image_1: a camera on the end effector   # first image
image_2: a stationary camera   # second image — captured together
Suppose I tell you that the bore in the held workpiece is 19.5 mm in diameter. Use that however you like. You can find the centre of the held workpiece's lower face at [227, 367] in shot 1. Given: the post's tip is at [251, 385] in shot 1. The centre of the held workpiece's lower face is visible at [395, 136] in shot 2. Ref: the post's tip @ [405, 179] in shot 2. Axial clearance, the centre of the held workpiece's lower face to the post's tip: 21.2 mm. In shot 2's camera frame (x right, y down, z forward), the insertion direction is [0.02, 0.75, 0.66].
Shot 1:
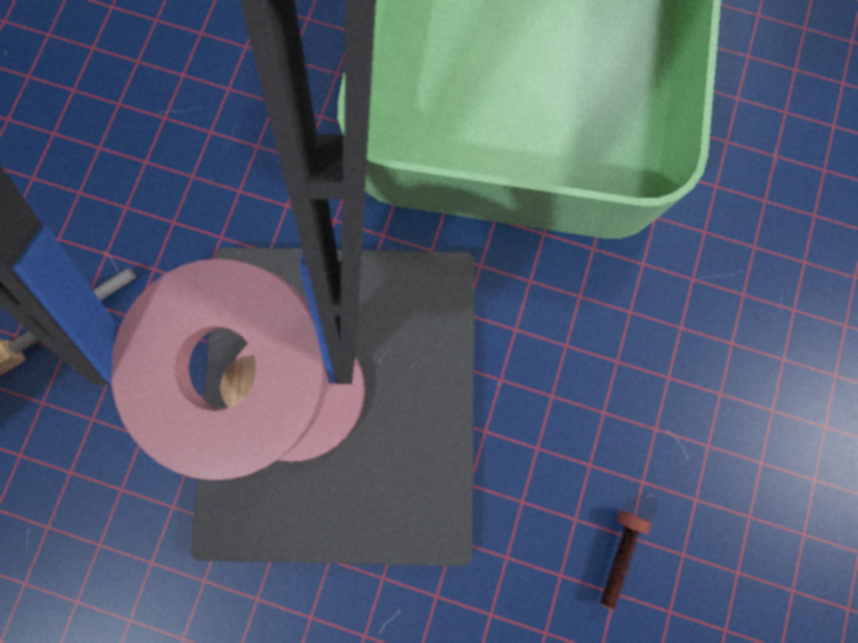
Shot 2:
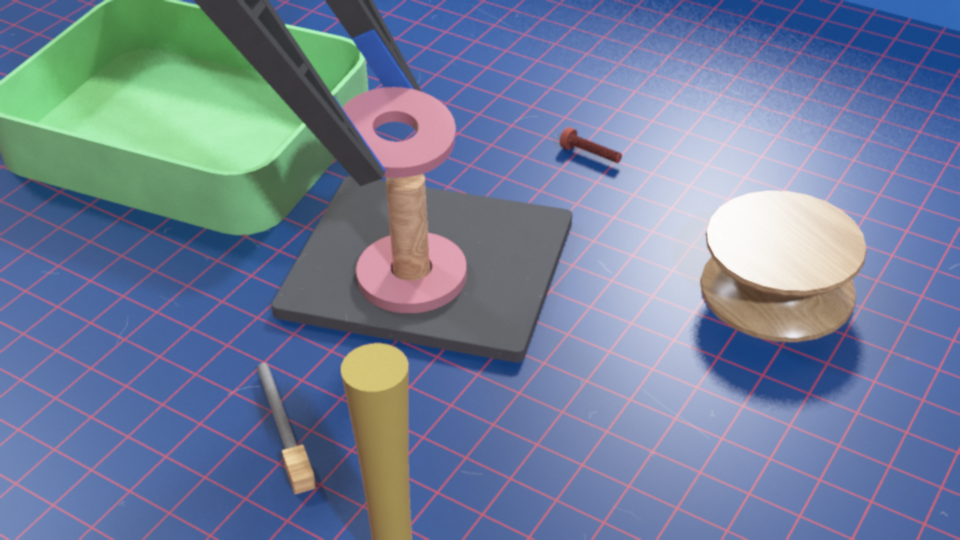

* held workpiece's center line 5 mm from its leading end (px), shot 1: [217, 368]
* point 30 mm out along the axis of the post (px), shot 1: [208, 379]
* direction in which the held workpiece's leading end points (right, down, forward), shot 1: [0.09, 0.04, 1.00]
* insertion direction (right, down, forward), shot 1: [-0.01, 0.16, 0.99]
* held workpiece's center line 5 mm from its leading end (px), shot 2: [395, 128]
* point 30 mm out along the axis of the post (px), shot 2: [401, 121]
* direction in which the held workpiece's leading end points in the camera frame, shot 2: [-0.07, 0.67, 0.74]
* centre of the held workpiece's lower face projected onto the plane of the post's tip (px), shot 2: [398, 176]
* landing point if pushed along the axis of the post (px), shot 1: [254, 373]
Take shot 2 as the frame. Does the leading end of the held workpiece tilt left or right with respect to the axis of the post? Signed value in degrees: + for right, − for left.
-4
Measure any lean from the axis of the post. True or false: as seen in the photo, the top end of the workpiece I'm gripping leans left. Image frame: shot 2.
False
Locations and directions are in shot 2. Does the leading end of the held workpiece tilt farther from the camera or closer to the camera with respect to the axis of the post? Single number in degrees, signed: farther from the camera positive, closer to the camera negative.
+7
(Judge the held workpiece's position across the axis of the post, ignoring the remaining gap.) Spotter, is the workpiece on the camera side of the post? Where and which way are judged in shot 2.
No
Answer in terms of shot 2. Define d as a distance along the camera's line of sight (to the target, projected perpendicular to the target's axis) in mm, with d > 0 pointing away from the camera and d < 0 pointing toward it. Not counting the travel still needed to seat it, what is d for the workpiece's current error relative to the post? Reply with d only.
2
